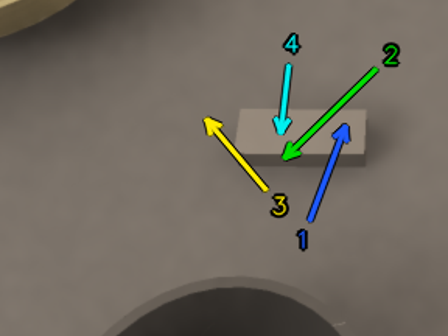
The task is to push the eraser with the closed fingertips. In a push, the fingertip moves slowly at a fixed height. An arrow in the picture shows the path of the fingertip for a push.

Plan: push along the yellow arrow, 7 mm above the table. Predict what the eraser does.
It slides, and turns clockwise by about 25° (seen from above).
